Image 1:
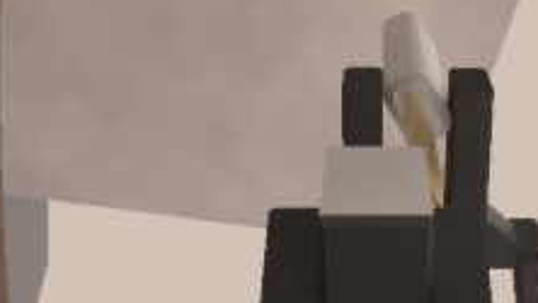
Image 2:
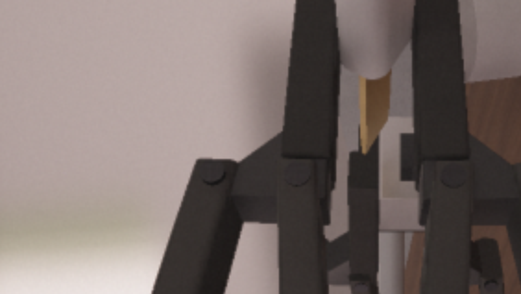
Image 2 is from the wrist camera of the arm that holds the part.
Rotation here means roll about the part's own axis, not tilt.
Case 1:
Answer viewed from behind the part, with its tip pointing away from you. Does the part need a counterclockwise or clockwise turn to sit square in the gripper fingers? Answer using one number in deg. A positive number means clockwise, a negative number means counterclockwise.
-29.5
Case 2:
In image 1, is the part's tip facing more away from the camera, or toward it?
toward
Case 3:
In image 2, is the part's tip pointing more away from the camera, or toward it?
away
